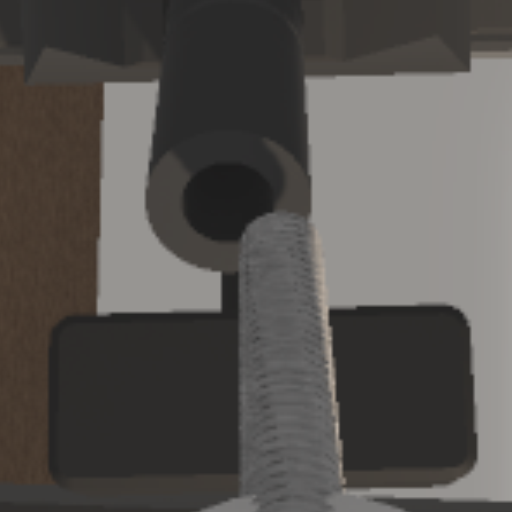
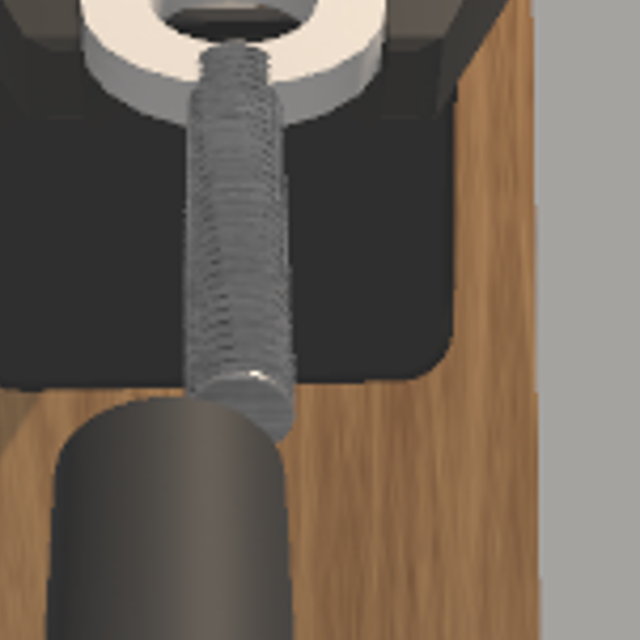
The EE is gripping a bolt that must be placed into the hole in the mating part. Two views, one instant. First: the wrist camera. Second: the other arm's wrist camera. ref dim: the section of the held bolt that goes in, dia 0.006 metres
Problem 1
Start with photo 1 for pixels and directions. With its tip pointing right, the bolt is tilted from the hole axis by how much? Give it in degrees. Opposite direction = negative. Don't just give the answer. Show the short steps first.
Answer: Tip at (280, 245)
20 mm back along its center line: (288, 423)
If it were straight, that would be at (284, 423)
The difference has a component of 4.5 px right
At about 16.71 px/mm, that's 4.5 / 16.71 = 0.3 mm
Its back end leans asin(0.3 / 20) = 1° that way, so its tip points left
Answer: -1
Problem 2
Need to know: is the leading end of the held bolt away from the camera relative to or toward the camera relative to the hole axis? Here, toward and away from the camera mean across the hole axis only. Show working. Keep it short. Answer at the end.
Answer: Photo 1: tip at (280, 245), hole at (228, 203)
Photo 2: tip at (239, 417), hole at (169, 481)
Let g be the gap along the axis, d the offset away from photo 1's camera, and s the offset to the right in photo 1
s ≈ 3.7 mm
In photo 1 it looks 2.9 mm out along the axis: 0.51 g + 0.86 d - 0.03 s = 2.9
In photo 2 it looks 3.4 mm out along the axis: 0.71 g + 0.7 d + 0.03 s = 3.4
Solving: g = 2.8 mm, d = 1.8 mm
Answer: Away
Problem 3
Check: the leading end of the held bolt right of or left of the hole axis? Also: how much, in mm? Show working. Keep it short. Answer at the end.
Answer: Tip at (280, 245), hole at (228, 203)
Gap along the axis ≈ 2.8 mm
Pushed straight in, it lands at (280, 224)
Its miss has a component of 51.8 px right
Scale that way ≈ 13.84 px/mm
Offset = 51.8 / 13.84 = 3.7 mm
Answer: Right, 3.7 mm
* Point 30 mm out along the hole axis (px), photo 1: (218, 480)
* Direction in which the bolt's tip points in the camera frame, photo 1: [-0.02, -0.46, 0.89]
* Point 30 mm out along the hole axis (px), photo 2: (169, 140)
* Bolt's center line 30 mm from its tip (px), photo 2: (233, 88)
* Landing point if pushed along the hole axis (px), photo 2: (241, 455)
